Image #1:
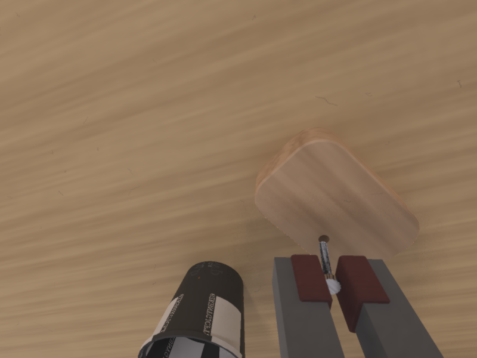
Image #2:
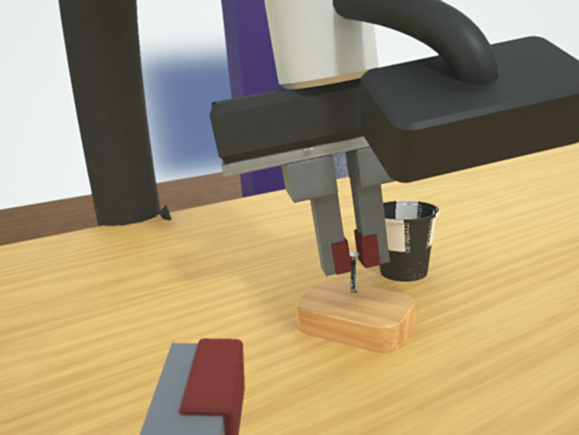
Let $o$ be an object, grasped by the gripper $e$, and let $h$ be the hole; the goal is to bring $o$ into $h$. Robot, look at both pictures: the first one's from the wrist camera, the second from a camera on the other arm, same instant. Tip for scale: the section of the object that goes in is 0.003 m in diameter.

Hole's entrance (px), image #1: (323, 239)
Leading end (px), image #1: (322, 244)
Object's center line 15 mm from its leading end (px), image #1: (327, 272)
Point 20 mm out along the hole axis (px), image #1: (333, 279)
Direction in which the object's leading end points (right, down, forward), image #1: [0.16, -0.45, 0.88]
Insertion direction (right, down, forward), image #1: [0.11, -0.45, 0.88]
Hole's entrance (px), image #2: (354, 291)
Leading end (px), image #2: (353, 289)
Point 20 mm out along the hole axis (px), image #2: (352, 257)
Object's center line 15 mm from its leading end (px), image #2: (353, 264)
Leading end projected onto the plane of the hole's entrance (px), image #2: (353, 289)
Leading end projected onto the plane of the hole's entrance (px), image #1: (322, 243)

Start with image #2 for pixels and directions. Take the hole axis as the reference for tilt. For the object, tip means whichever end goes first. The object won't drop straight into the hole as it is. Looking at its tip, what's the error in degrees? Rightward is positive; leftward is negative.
-3°

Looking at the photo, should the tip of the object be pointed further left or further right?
It should be pointed further right.

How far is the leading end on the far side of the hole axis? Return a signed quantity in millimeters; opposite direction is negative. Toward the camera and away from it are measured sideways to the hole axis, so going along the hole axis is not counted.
+2

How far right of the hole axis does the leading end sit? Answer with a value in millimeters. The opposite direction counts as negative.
0

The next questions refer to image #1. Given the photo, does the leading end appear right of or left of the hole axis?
Left
